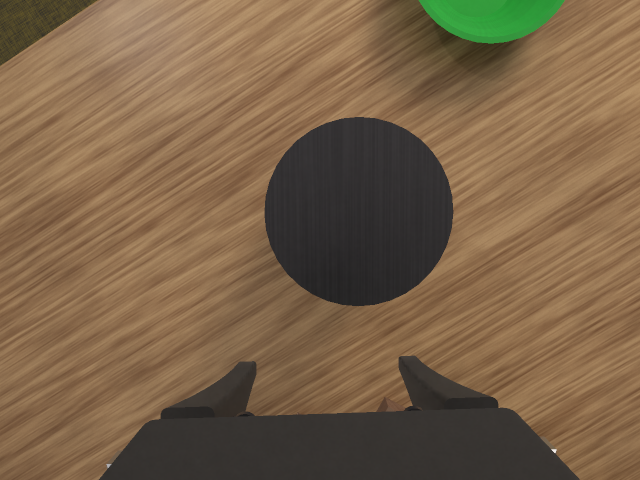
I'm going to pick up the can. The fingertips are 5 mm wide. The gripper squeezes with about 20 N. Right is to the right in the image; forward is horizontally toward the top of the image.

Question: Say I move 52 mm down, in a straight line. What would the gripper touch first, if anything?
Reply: Nothing
